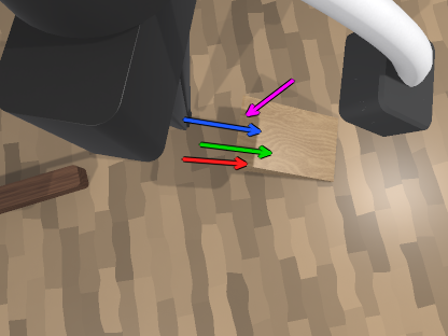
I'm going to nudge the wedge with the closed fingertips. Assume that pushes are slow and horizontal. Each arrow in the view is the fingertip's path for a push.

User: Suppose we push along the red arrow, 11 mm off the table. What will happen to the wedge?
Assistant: It slides, and turns counterclockwise by about 10° (seen from above).
